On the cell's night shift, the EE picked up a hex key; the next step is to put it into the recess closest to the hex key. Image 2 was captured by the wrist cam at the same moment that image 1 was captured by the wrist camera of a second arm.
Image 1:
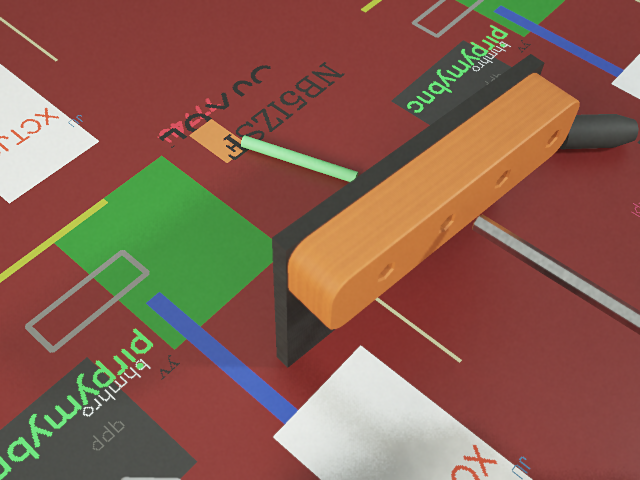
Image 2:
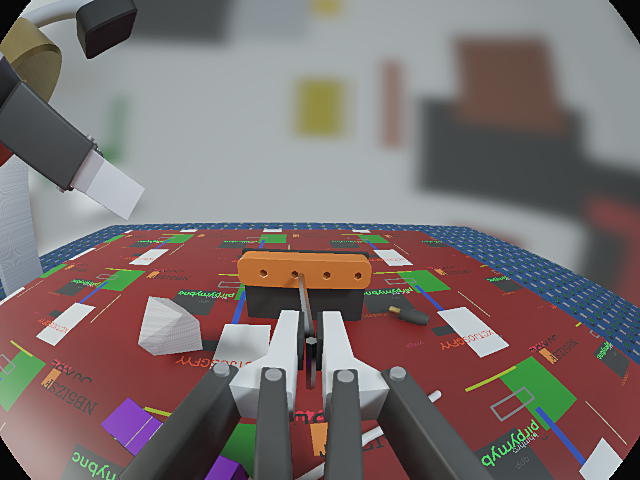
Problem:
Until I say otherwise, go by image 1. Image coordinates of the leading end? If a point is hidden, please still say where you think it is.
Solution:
[476, 221]

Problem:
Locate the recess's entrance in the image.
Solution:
[447, 223]

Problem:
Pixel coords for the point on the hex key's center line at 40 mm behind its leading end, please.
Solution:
[621, 311]

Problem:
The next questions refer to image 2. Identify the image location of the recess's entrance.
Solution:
[294, 274]

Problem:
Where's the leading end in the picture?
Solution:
[300, 275]

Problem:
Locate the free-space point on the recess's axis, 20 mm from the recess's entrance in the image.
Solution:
[292, 288]

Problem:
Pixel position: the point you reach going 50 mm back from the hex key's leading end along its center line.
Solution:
[306, 315]

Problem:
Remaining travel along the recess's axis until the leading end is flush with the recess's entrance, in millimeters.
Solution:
5 mm

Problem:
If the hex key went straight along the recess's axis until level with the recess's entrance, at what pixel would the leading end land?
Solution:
[301, 272]

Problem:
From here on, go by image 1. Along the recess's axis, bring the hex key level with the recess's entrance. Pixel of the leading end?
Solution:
[460, 208]

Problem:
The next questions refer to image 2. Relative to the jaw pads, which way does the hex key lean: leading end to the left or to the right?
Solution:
left

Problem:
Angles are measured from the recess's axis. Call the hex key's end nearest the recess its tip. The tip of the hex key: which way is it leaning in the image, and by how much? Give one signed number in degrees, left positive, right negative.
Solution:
6°

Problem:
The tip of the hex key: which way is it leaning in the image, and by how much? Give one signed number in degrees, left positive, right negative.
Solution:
6°

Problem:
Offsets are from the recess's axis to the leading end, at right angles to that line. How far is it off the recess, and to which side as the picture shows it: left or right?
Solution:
4 mm to the right

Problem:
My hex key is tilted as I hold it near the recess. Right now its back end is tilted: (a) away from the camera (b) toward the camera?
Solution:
b

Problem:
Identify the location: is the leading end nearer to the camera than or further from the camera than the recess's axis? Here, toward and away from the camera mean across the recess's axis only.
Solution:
nearer

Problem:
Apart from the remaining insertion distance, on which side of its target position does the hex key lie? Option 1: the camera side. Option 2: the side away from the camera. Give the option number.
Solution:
1
